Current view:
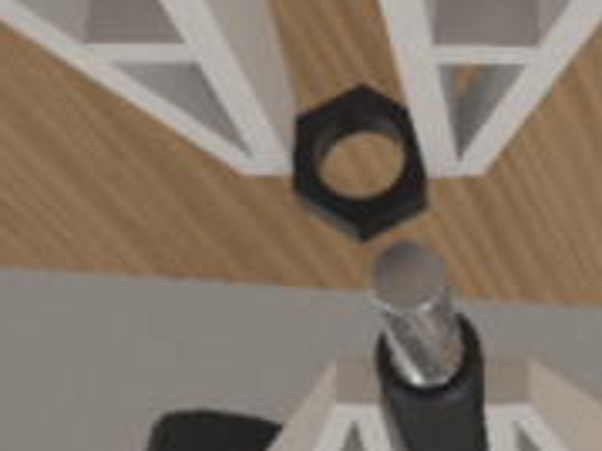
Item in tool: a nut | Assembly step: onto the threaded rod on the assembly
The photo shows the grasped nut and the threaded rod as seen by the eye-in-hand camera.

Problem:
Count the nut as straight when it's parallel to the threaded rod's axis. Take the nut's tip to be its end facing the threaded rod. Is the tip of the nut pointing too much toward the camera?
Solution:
No
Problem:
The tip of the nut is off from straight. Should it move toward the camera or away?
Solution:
toward
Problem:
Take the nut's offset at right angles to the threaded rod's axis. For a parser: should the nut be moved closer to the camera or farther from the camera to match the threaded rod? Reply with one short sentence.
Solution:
It should be moved closer to the camera.
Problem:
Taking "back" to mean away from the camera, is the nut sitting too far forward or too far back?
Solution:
too far back
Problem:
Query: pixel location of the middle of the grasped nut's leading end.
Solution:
x=365, y=174
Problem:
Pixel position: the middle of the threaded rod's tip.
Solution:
x=407, y=276
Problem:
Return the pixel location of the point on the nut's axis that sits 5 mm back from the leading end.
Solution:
x=359, y=154
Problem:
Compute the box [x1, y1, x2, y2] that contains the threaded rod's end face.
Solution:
[368, 240, 446, 312]
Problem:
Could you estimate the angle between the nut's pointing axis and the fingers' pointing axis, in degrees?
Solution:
6.3
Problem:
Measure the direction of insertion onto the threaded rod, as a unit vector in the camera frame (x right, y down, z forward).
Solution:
[-0.02, 0.38, 0.93]
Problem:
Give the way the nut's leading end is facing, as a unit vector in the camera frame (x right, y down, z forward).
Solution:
[-0.05, 0.27, 0.96]
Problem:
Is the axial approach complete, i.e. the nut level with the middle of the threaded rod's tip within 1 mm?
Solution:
yes
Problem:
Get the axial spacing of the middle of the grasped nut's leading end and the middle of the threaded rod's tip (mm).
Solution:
0.7
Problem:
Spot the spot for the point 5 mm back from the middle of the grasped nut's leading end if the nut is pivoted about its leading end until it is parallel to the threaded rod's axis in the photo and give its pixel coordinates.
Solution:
x=357, y=147
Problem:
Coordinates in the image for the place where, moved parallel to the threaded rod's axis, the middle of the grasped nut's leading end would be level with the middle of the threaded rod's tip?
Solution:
x=366, y=177
